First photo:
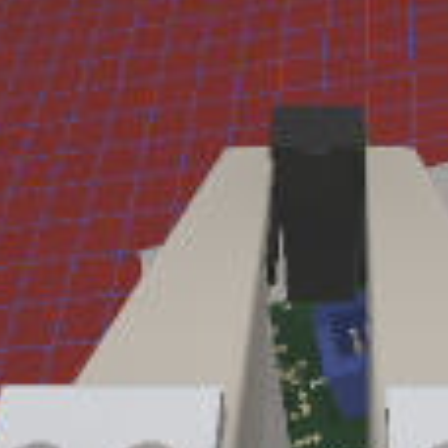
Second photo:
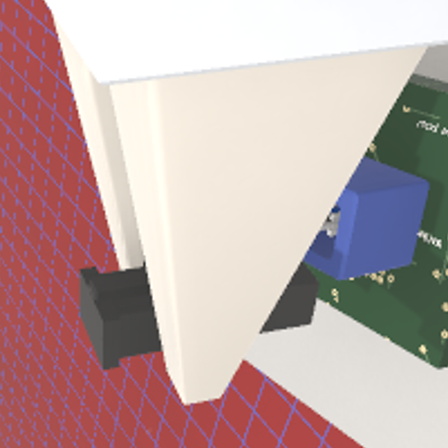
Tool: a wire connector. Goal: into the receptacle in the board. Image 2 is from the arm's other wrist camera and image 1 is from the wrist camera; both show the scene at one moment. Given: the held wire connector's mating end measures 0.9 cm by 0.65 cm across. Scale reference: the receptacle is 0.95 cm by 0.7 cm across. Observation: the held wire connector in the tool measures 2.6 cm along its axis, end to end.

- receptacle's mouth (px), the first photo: (367, 327)
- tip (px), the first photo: (321, 283)
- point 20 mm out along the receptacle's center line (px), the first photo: (332, 235)
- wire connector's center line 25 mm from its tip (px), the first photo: (317, 135)
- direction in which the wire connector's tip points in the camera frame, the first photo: [0.00, 0.73, 0.68]
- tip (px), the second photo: (300, 283)
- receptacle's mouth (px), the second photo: (310, 221)
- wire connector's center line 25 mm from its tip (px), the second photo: (102, 316)
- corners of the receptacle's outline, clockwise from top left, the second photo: (289, 182), (341, 206), (331, 261), (281, 235)
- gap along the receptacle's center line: 3.8 mm
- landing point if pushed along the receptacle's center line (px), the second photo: (324, 277)
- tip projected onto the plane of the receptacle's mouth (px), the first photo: (328, 299)

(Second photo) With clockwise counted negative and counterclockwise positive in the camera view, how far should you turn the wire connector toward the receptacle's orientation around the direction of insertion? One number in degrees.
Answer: +10°

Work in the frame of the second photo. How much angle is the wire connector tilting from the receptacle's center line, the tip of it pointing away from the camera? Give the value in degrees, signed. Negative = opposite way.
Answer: -14

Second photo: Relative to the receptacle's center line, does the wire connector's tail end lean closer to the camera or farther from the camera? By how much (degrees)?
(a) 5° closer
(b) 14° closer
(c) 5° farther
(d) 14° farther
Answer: d

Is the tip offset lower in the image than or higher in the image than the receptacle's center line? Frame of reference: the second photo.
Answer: lower

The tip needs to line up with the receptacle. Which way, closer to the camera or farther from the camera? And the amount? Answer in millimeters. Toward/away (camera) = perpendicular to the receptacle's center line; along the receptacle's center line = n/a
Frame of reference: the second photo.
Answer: farther, 0.9 mm

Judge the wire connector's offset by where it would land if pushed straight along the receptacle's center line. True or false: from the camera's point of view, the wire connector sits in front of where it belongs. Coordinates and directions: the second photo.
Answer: True

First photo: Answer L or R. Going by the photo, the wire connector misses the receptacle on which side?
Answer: L
